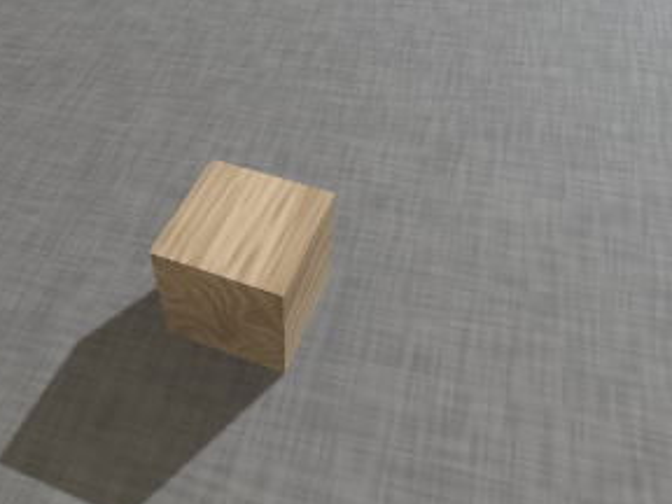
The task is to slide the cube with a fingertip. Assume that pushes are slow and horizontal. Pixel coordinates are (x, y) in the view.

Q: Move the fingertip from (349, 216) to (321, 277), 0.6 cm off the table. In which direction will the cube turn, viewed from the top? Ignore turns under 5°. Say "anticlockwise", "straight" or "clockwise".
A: clockwise
